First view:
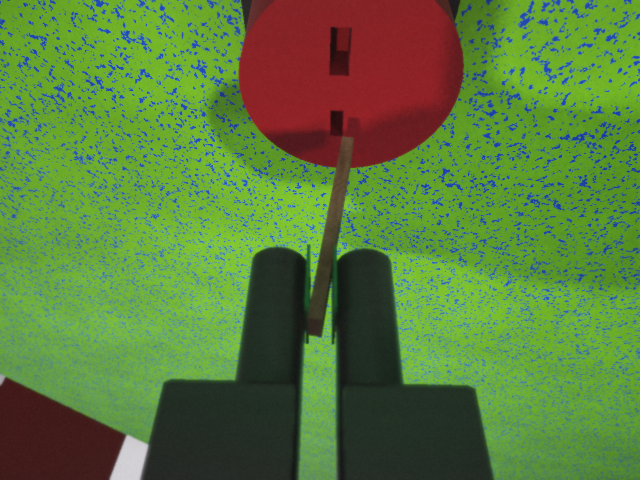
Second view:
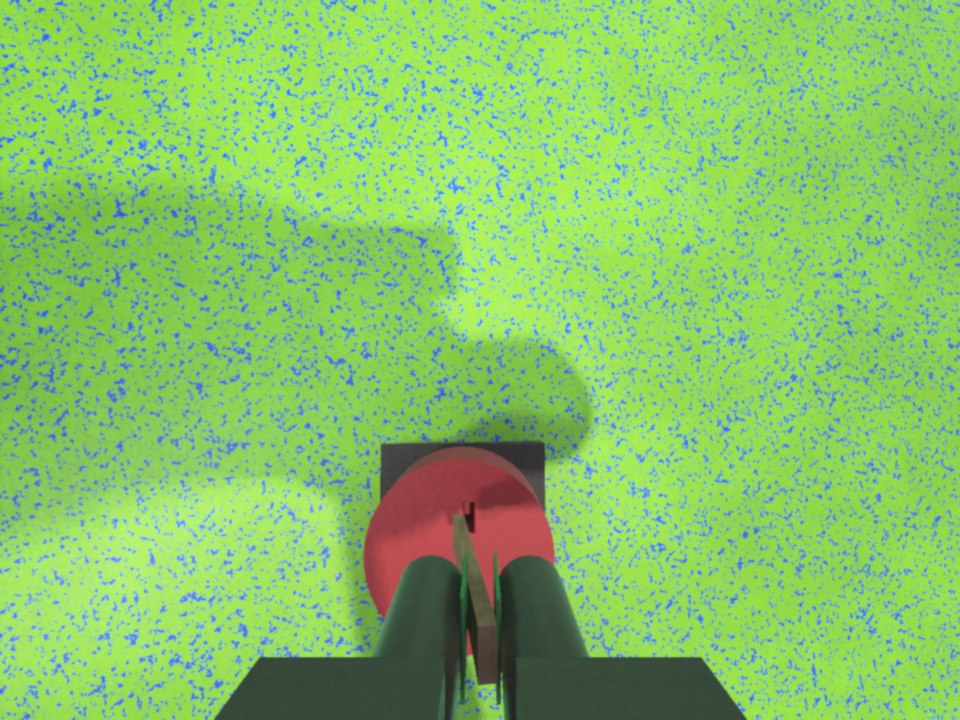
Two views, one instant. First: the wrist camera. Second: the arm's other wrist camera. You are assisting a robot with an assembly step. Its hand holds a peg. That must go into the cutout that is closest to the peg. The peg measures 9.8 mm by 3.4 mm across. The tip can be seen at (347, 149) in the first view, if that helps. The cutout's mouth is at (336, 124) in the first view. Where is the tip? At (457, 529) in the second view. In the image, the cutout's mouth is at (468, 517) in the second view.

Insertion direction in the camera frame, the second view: [0.00, 0.06, 1.00]
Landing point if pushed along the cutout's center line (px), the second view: (459, 517)
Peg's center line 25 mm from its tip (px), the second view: (466, 564)
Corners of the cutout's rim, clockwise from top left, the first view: (330, 110), (343, 111), (342, 136), (330, 136)
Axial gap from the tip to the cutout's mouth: 11.7 mm
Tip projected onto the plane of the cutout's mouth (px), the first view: (346, 124)

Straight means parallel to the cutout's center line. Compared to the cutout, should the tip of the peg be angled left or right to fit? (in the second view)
Right.

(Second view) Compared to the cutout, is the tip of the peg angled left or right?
Left.
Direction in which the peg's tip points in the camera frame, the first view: [0.16, -0.80, 0.57]

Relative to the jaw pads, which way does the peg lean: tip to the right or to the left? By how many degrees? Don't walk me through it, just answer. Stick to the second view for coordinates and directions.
Left, 8.1°
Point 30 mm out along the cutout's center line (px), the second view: (465, 553)

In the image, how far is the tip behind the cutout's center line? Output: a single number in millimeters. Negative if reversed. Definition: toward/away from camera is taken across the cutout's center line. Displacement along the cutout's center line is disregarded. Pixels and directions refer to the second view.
0.4
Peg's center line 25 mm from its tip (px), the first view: (335, 211)

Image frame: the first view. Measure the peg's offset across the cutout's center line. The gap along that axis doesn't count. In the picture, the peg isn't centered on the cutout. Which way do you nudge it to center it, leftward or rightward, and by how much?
Leftward, 3.1 mm

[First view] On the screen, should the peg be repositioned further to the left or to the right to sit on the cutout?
It should be repositioned further to the left.
